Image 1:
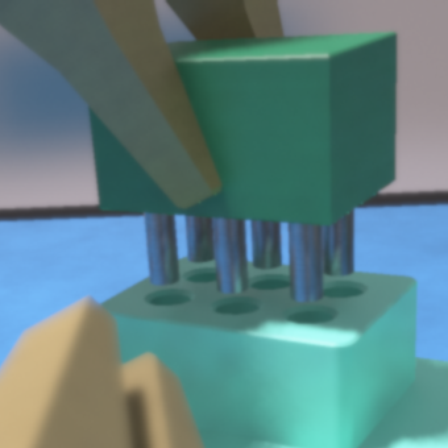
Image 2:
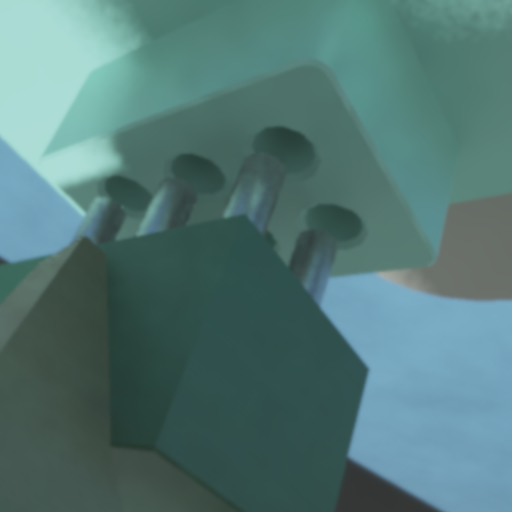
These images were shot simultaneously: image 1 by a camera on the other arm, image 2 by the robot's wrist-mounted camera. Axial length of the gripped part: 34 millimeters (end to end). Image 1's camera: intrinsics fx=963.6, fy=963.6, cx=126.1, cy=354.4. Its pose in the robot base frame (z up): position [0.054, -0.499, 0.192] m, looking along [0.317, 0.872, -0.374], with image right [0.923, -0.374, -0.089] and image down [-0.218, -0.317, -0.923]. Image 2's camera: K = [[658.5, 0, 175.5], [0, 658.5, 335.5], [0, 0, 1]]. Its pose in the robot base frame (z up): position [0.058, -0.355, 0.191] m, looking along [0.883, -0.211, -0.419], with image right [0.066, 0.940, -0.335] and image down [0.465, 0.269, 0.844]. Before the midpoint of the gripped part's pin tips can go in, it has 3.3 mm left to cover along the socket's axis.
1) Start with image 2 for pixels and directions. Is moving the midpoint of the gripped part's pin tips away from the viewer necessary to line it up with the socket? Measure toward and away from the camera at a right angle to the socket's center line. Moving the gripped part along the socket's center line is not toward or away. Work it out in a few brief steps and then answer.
Image 2: leading end at (207, 225), socket at (223, 211)
Image 1: leading end at (250, 276), socket at (254, 293)
Let g be the gap along the axis, d the offset away from image 2's camera, and s the offset to the right in image 2
s ≈ -1.2 mm
In image 2 it looks 2.2 mm out along the axis: 0.81 g + 0.59 d + 0.01 s = 2.2
In image 1 it looks -0.4 mm across the axis (right is positive): 0.97 d - 0.24 s = -0.4
Solving: g = 3.2 mm, d = -0.7 mm
=> yes

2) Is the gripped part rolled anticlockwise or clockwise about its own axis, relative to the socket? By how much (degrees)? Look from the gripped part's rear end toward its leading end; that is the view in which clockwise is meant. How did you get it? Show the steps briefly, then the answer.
Across its leading end, its midline runs from (170, 182) to (240, 263)
Matched to the socket, that would run from (170, 182) to (240, 263)
So it's rolled about 0°
=> 0°
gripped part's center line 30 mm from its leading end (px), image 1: (241, 77)
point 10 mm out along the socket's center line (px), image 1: (251, 231)
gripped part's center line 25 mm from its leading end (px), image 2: (131, 409)
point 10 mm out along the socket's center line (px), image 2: (197, 276)
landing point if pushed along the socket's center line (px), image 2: (215, 204)
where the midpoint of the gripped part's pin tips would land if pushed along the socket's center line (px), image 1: (251, 296)

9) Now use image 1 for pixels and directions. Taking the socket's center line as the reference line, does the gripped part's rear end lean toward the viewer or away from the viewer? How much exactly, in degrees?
0°
